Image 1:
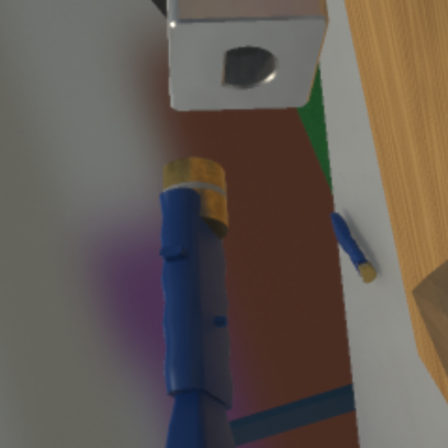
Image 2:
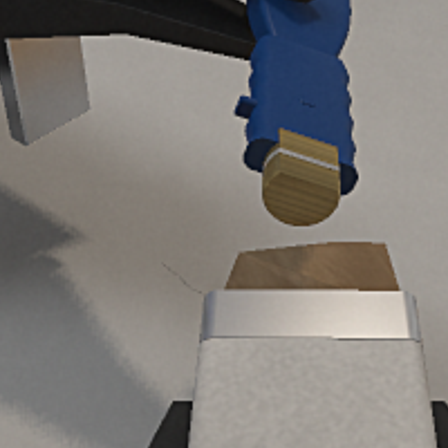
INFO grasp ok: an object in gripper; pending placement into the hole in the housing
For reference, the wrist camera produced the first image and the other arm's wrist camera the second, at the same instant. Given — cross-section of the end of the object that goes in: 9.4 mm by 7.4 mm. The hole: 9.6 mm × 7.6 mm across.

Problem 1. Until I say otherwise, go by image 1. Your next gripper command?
Twist the object 22 deg clockwise, as seen from its back end. Shift the object 8 mm right and 1 mm away from the camera. Then slide it straight in.
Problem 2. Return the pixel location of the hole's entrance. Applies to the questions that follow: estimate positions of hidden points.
(244, 68)
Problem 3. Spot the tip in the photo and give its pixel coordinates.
(191, 173)
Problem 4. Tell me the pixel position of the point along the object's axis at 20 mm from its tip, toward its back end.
(196, 309)
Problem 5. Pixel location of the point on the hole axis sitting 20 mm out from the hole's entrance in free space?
(253, 188)
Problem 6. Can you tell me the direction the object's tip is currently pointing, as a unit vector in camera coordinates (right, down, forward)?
[-0.03, -0.92, 0.39]
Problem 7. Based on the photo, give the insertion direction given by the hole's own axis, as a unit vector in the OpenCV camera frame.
[-0.03, -0.92, 0.39]
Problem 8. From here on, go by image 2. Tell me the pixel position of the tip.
(301, 197)
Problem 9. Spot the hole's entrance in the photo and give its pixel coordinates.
(308, 360)
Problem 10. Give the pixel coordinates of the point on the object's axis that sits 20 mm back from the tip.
(300, 105)
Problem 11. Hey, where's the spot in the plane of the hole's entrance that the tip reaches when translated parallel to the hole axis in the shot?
(302, 304)
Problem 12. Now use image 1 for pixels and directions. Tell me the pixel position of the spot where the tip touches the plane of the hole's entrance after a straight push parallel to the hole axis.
(186, 67)
